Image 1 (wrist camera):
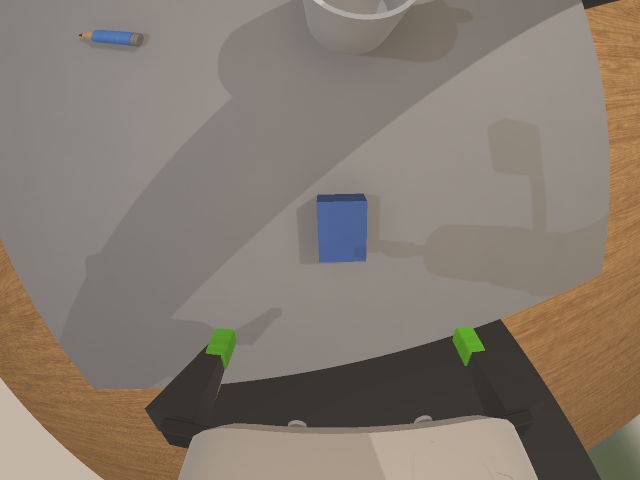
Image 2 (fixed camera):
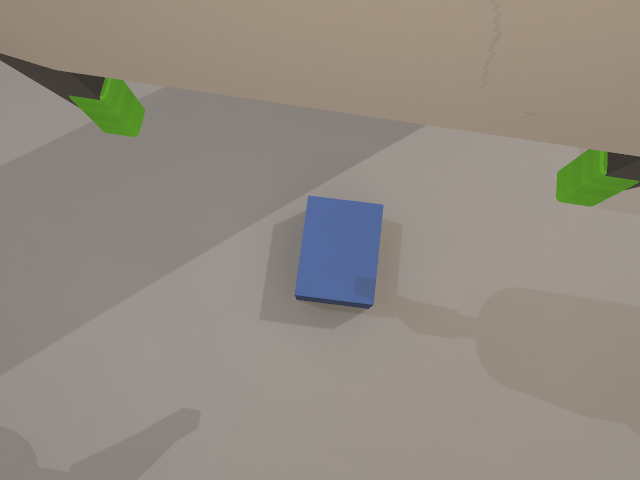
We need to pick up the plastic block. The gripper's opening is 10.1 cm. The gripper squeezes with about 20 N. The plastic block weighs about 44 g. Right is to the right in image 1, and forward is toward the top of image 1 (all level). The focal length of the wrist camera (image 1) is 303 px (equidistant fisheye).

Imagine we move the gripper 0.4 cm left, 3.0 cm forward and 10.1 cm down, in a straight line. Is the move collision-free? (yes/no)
yes
